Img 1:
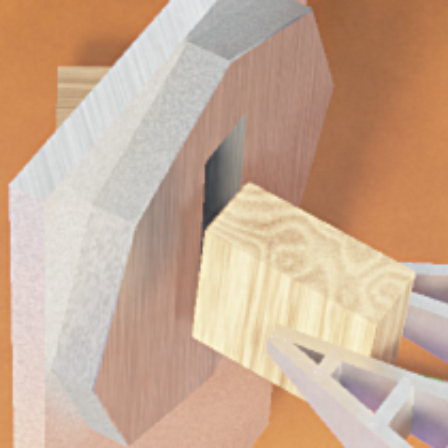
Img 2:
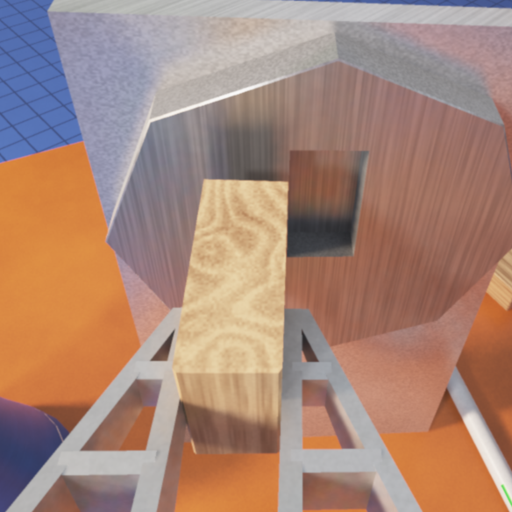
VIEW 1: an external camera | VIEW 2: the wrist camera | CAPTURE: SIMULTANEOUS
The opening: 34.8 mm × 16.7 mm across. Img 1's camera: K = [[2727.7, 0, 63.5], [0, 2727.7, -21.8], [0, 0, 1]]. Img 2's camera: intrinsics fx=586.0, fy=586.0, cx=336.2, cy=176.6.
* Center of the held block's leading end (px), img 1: (218, 259)
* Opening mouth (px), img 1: (222, 193)
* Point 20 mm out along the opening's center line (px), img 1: (306, 232)
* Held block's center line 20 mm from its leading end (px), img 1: (302, 305)
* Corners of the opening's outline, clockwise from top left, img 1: (246, 111), (238, 223), (199, 273), (205, 162)
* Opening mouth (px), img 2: (324, 208)
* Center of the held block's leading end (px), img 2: (248, 234)
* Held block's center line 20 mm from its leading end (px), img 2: (241, 316)
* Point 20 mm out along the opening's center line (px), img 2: (330, 278)
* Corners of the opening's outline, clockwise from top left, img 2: (289, 150), (369, 150), (353, 256), (286, 257)
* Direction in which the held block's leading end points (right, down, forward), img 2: [-0.04, -0.72, 0.70]
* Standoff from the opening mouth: 8.8 mm
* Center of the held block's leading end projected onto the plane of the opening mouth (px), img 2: (250, 204)
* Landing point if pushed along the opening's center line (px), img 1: (181, 241)
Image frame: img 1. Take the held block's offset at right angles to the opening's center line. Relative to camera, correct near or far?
Far
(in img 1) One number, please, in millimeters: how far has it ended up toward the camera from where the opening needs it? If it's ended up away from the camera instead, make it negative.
+11.4 mm
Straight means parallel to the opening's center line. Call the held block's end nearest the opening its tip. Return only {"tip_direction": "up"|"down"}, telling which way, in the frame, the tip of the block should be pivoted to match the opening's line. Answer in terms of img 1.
{"tip_direction": "down"}
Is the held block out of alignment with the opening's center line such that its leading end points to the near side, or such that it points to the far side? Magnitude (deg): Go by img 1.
1 deg to the near side
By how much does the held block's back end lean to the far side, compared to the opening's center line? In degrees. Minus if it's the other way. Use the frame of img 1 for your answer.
1
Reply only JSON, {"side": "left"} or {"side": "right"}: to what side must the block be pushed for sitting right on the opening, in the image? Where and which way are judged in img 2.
{"side": "right"}
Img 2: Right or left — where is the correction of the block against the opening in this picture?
Right
